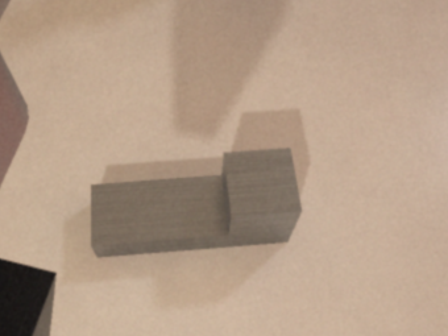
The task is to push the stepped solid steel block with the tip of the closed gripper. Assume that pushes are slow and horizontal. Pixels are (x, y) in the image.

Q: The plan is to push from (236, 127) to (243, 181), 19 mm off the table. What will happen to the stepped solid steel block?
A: It slides, and turns clockwise by about 20° (seen from above).
